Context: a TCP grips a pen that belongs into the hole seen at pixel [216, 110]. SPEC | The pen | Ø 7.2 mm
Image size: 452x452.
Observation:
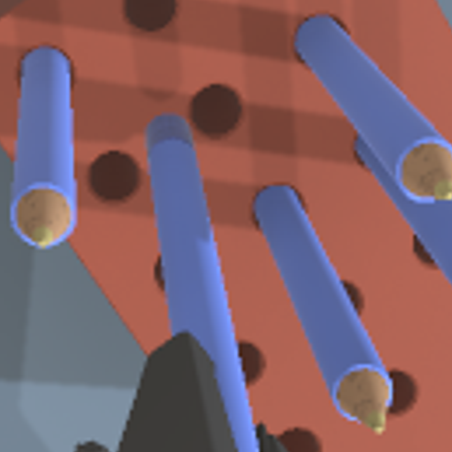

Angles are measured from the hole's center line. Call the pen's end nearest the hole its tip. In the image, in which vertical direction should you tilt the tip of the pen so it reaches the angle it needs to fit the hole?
Down
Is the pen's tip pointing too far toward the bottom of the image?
No
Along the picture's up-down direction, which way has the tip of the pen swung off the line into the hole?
Upward
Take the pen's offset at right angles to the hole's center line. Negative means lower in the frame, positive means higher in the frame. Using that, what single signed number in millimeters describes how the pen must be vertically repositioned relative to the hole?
+2.4 mm
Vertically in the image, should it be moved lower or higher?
Higher
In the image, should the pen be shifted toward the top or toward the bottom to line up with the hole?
Toward the top
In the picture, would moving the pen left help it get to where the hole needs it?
No
